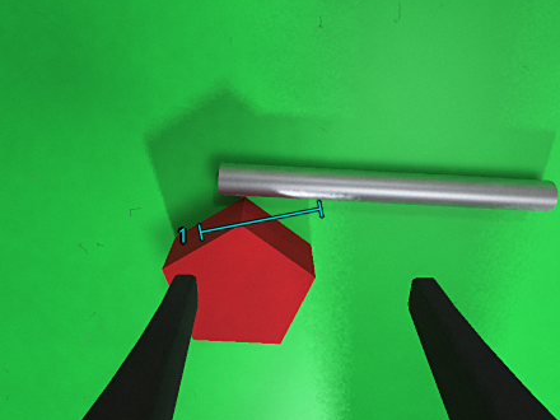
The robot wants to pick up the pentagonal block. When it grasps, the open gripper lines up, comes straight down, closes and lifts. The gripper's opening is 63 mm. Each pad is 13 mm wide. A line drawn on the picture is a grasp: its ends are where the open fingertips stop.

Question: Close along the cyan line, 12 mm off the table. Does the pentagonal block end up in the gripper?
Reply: No.
